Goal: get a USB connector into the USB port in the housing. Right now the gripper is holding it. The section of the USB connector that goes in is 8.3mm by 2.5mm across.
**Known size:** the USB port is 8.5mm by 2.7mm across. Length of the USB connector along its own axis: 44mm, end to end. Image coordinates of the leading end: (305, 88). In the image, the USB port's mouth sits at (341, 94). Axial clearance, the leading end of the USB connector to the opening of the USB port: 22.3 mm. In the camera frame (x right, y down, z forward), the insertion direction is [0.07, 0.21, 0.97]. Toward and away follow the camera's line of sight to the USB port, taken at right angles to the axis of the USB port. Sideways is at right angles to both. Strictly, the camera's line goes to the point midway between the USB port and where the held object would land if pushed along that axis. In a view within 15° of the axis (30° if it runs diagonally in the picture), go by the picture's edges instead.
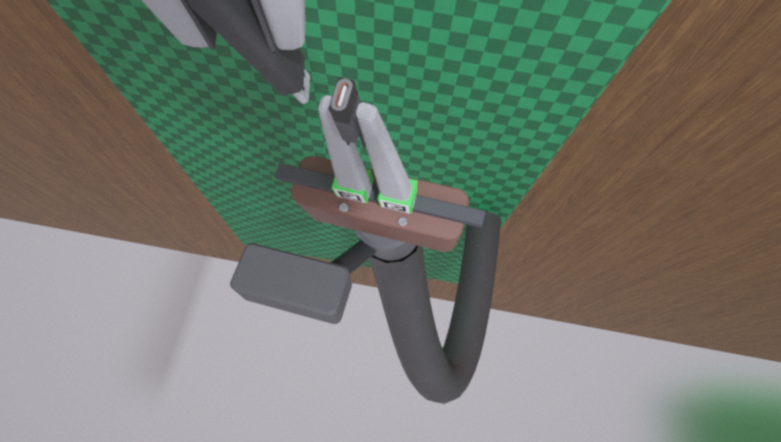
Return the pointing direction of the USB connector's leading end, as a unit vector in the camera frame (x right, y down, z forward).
[0.25, 0.19, 0.95]

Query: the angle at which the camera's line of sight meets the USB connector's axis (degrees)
37

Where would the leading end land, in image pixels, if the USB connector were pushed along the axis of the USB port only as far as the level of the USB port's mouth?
(324, 126)

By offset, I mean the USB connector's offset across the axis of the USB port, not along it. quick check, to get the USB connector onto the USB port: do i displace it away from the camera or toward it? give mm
away from the camera, 7 mm

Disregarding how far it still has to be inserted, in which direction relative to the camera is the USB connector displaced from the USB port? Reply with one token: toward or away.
toward

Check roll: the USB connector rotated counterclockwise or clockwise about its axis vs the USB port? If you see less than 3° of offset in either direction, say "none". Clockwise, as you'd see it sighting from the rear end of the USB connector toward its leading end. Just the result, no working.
Counterclockwise

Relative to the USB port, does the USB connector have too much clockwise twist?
No.

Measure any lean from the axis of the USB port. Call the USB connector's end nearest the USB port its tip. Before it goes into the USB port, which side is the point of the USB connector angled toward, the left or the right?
It's angled toward the right.
